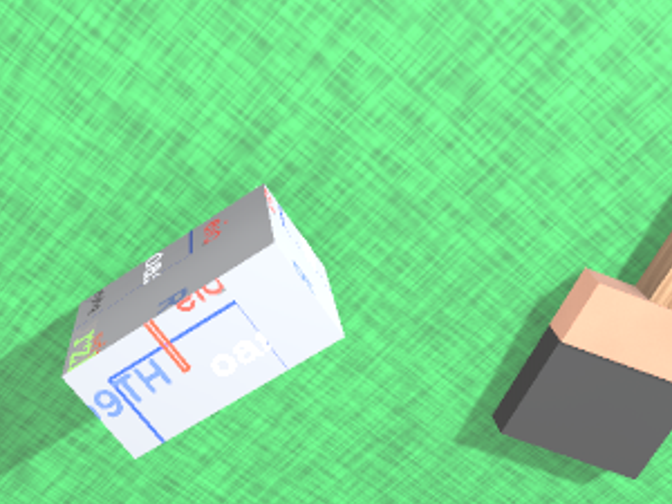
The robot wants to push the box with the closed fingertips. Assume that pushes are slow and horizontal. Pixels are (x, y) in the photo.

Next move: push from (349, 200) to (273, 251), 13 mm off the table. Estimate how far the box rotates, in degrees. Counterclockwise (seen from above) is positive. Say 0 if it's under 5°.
0

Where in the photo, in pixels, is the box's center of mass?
(200, 318)
